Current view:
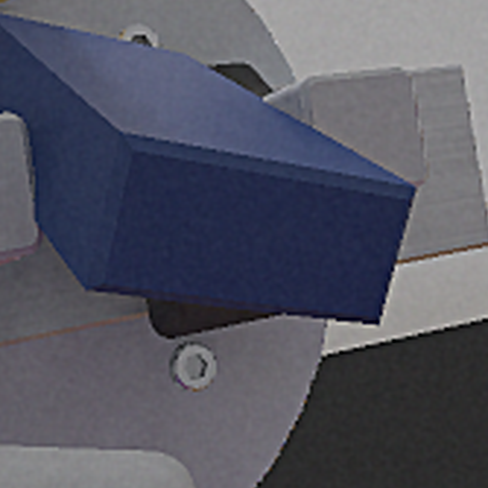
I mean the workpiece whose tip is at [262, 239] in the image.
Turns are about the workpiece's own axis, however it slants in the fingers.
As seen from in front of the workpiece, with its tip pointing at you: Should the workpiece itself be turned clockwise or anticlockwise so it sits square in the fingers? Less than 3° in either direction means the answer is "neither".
anticlockwise
